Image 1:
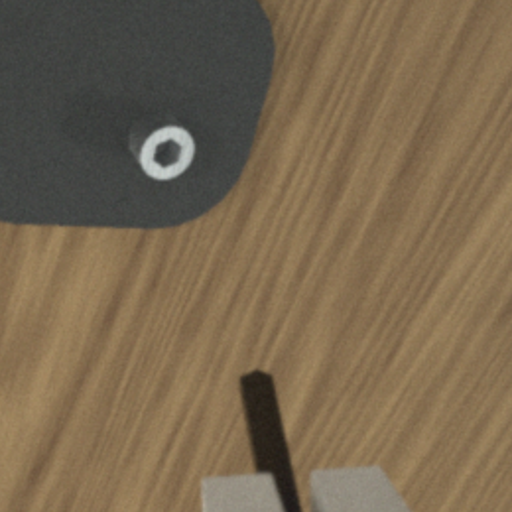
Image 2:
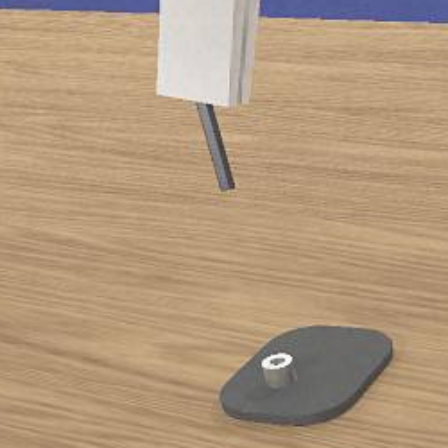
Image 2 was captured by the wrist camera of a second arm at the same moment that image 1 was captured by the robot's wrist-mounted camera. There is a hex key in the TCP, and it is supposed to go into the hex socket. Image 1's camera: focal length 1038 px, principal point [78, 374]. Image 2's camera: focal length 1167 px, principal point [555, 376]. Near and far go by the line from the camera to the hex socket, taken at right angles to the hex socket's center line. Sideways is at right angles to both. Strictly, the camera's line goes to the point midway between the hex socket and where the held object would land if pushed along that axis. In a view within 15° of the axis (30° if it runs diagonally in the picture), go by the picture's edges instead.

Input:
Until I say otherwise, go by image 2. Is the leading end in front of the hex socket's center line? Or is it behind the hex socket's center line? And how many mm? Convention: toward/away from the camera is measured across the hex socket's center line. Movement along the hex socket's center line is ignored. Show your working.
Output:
Image 2: leading end at [228, 189], hex socket at [277, 361]
Image 1: leading end at [255, 380], hex socket at [167, 153]
Let g be the gap along the axis, d the offset away from image 2's camera, and s the offset to the right in image 2
s ≈ -2.2 mm
In image 2 it looks 43.1 mm out along the axis: 0.89 g + 0.46 d = 43.1
In image 1 it looks -7.2 mm across the axis (right is positive): -0.98 d + 0.21 s = -7.2
Solving: g = 44.9 mm, d = 6.9 mm
So: behind, 6.9 mm

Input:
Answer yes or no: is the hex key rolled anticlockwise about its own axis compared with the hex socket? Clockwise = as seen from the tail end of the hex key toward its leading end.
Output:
yes

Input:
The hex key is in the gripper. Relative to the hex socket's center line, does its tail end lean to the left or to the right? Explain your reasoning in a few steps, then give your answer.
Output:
Leading end at [228, 189]
10 mm back along its center line: [216, 148]
If it were straight, that would be at [218, 150]
The difference has a component of 1.9 px to the left
At about 4.3 px/mm, that's 1.9 / 4.3 = 0.4 mm
Its tail end leans asin(0.4 / 10) = 2° that way, so its leading end points to the right
So: left

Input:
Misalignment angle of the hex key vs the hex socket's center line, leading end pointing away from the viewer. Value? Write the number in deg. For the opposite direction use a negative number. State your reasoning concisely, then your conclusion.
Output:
If it were straight, the hex key would be seen about 71° from end-on
It's seen about 87° from end-on
Its tail end leans 87 - 71 = 16° away from the viewer, so its leading end points toward the viewer
So: -16

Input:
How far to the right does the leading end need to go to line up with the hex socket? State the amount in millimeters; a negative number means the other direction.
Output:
2.2

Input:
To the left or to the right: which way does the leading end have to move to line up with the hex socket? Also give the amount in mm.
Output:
right, 2.2 mm

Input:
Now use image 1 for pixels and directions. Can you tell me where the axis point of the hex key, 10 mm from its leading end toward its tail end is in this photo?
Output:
[270, 453]

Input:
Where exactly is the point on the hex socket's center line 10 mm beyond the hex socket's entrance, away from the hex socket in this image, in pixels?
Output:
[192, 185]

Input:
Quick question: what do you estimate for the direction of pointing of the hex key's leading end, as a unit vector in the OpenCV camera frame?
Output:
[-0.03, -0.72, 0.70]

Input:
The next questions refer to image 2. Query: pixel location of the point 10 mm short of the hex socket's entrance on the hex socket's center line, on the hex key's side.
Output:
[269, 326]

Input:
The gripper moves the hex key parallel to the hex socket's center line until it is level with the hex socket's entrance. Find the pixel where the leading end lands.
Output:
[266, 351]

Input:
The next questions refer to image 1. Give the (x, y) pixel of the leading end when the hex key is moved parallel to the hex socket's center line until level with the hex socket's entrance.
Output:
[128, 190]
